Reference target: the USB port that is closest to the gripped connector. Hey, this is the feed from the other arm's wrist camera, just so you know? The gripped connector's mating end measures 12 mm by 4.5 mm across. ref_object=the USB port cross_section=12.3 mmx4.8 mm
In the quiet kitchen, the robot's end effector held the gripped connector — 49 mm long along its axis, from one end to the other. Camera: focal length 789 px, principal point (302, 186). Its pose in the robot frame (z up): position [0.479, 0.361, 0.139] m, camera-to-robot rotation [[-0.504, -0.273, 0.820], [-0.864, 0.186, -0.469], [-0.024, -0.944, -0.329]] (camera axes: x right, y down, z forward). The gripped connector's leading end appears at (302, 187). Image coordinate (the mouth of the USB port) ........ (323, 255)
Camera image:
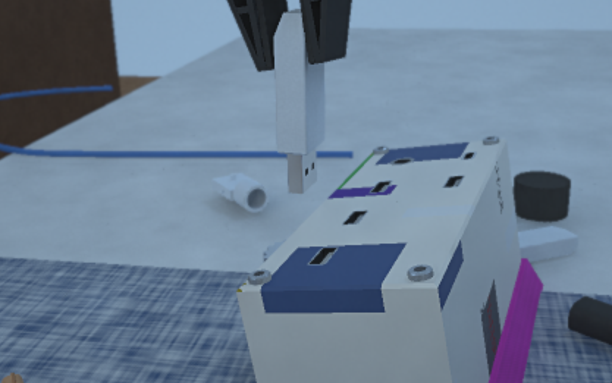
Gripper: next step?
Tilt the gripped connector's back end 9° to the left and 4° away from the viewer, pivoting on its tip. Shift the gripped connector 2 mm to the right and 5 mm away from the viewer. Then push it straight in.

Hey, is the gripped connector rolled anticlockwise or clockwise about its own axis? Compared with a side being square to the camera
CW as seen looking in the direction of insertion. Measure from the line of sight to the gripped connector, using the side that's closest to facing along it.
clockwise

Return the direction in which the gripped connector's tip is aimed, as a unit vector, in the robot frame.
[0.00, 0.00, -1.00]

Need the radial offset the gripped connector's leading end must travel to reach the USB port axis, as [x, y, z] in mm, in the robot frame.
[3.6, -4.2, 0.0]

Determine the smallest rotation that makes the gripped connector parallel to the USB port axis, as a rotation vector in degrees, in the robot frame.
[-6, 8, 0]

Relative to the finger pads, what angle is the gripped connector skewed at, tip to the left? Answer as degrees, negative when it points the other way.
10

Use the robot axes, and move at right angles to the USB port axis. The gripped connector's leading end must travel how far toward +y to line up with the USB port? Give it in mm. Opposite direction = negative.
-4

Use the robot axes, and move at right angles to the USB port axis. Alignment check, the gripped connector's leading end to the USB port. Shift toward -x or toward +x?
+x
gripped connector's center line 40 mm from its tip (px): (299, 46)
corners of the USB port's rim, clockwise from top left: (322, 248), (337, 247), (324, 263), (308, 264)
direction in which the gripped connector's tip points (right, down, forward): [0.02, 0.94, 0.33]
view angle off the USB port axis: 69°
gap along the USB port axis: 24 mm
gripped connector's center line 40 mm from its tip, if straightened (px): (275, 48)
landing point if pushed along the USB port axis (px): (317, 263)
